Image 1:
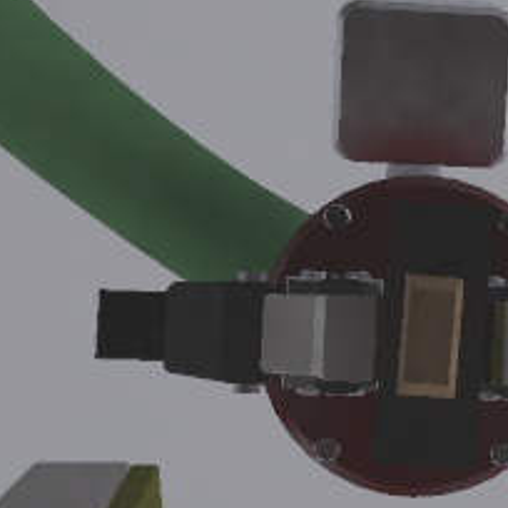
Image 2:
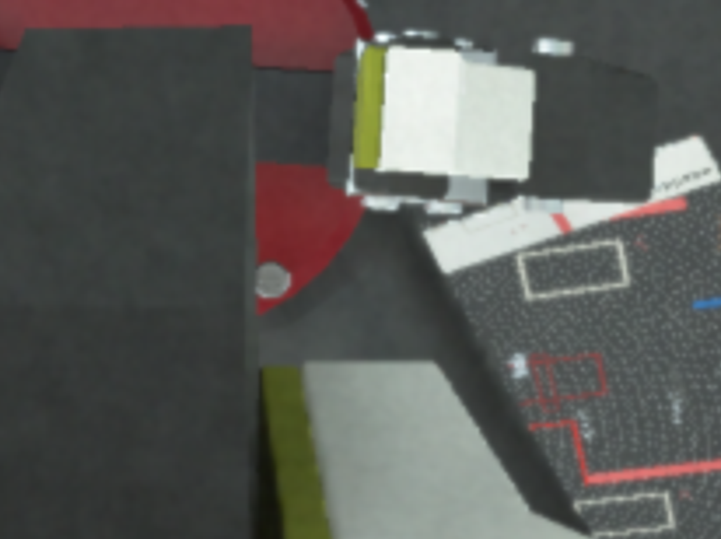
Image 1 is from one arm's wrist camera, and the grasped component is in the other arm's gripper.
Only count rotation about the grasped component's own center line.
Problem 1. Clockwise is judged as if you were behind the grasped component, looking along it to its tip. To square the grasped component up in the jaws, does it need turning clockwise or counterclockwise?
Clockwise
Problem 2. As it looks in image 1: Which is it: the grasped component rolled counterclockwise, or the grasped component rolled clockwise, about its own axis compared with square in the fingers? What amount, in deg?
Clockwise, 2.4°
